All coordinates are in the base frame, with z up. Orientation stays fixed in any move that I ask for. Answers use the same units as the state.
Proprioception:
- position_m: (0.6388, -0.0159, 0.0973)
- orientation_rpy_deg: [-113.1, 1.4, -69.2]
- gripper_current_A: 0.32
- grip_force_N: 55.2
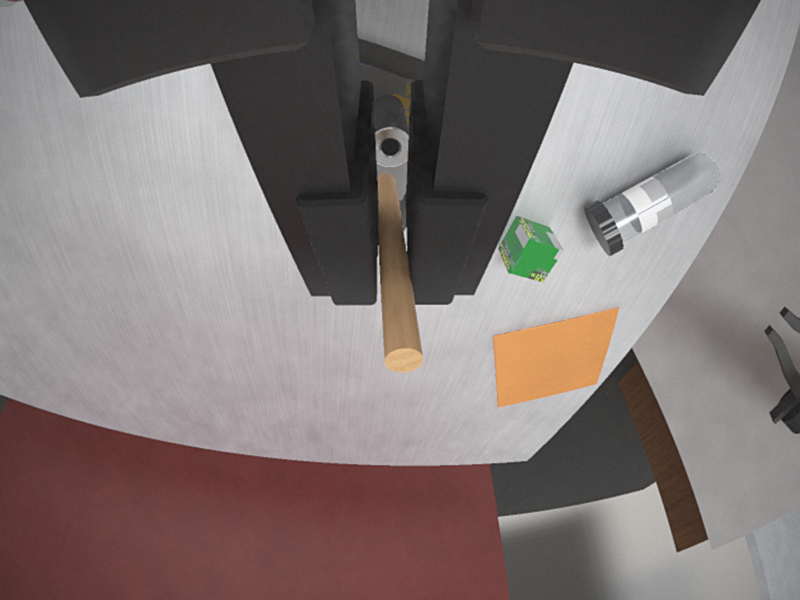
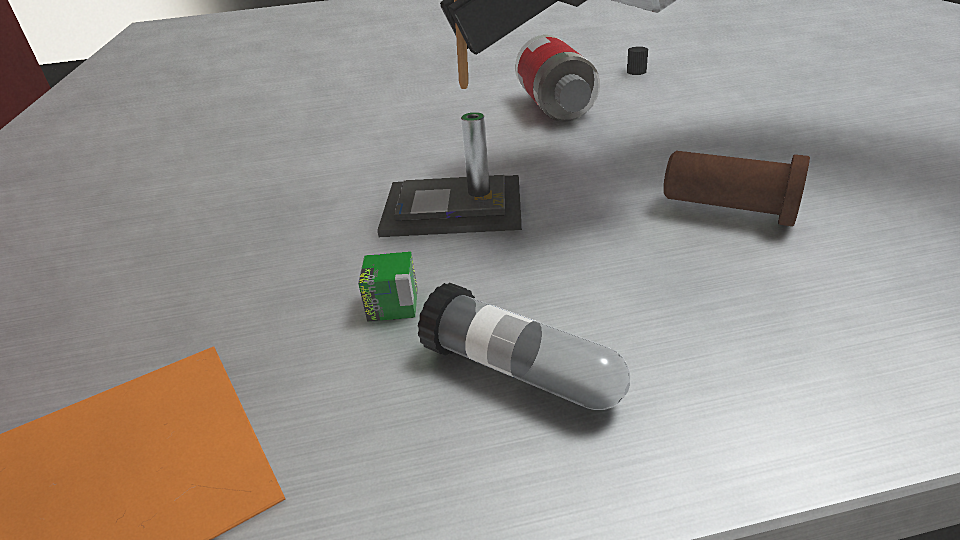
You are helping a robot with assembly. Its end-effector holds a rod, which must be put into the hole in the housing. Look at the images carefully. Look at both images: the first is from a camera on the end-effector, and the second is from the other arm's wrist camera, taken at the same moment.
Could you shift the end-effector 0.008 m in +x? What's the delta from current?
(0.0080, 0.0000, 0.0000)
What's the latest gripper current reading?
0.32 A
